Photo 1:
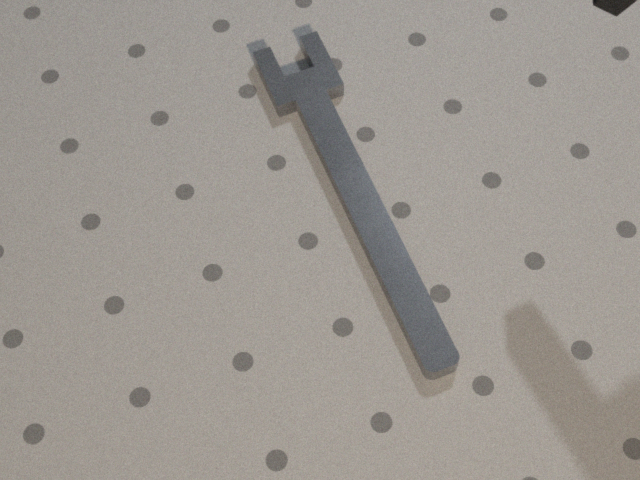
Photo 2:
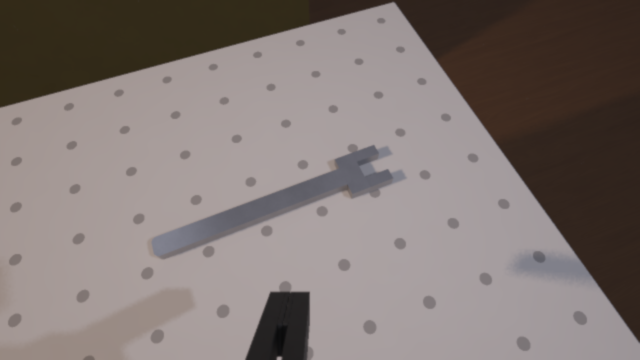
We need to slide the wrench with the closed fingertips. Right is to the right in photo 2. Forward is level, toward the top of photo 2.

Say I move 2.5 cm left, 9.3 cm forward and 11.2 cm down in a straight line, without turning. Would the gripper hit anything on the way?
Yes
